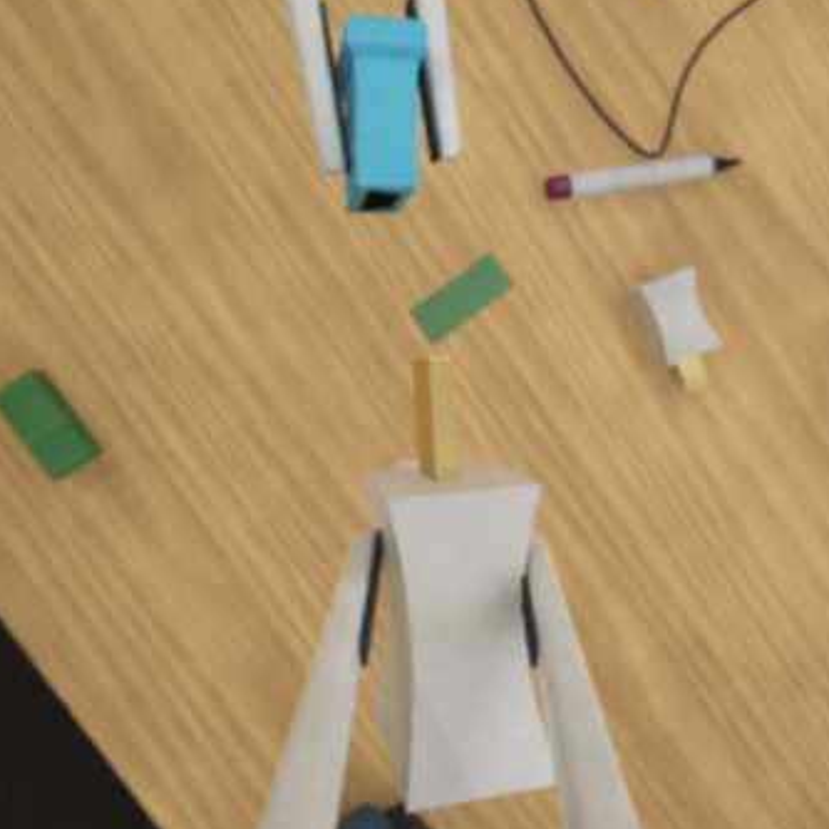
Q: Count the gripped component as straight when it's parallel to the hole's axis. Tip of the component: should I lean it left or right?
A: Right.
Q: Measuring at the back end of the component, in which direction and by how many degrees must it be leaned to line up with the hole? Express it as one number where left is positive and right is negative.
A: +3°
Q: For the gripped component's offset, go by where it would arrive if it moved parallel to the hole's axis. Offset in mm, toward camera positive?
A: 4 mm
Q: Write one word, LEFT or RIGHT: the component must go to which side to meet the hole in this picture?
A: LEFT
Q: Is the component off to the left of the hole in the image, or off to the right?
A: It's off to the right.
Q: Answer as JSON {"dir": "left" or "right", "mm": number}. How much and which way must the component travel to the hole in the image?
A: {"dir": "left", "mm": 8}
